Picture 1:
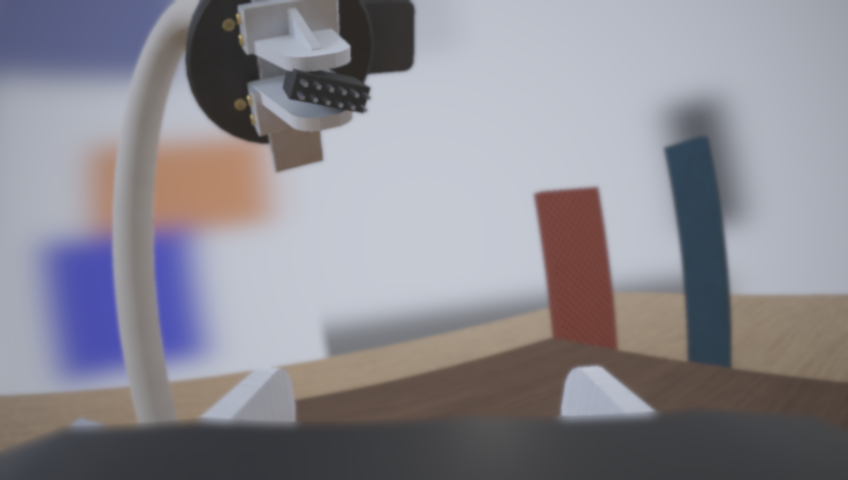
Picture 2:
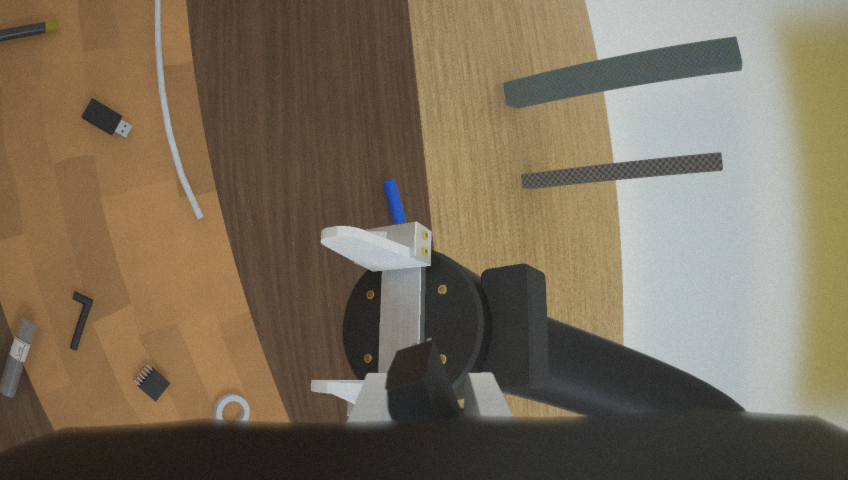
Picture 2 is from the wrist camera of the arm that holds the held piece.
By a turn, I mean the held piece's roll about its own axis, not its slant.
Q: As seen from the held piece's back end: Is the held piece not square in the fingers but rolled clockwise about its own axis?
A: No
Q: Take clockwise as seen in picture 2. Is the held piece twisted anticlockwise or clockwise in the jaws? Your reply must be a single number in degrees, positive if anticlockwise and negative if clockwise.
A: 21
